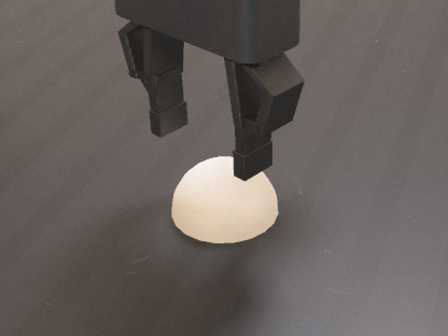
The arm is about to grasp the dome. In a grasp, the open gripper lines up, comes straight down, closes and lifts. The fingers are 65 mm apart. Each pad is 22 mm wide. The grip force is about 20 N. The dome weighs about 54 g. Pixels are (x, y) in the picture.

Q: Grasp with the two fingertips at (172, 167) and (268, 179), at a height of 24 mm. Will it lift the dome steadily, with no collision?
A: No.
